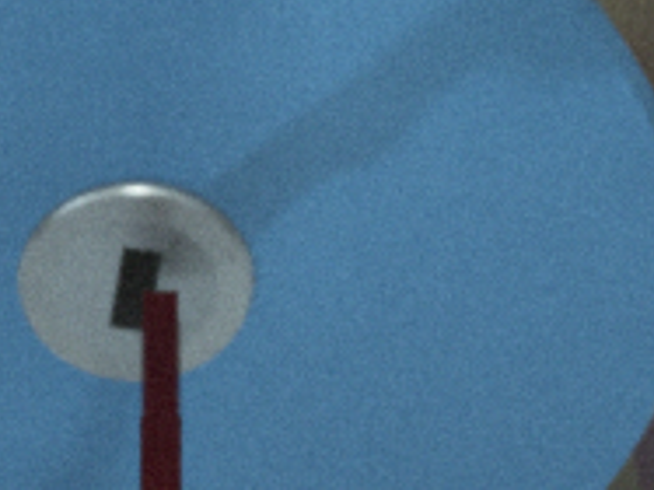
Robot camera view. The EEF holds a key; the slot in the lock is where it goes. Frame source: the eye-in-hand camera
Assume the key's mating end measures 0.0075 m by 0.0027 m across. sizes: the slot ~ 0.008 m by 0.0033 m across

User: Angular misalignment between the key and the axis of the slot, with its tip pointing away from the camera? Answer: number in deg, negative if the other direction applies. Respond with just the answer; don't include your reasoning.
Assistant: 0
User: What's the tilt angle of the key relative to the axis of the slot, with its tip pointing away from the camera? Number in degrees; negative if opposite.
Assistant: 0
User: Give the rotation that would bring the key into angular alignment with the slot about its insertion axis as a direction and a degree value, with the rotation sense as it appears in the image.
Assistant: clockwise 9 deg
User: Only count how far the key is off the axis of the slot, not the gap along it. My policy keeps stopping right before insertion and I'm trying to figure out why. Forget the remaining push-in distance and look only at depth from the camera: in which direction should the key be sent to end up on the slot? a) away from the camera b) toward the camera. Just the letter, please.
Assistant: a
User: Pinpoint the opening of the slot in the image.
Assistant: [135, 289]
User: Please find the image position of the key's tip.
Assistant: [160, 301]
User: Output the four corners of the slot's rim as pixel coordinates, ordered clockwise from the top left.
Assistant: [123, 246], [163, 252], [148, 331], [108, 326]
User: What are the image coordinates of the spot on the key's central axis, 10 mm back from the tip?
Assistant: [160, 410]
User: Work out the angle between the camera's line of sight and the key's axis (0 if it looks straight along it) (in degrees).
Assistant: 44 degrees
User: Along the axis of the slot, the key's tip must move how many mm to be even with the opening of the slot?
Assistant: 2 mm
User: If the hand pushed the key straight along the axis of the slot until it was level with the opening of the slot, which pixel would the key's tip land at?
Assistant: [160, 280]
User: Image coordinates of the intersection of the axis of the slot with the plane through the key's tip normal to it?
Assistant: [135, 311]
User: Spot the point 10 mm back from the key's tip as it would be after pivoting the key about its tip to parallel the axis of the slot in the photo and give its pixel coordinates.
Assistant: [160, 410]
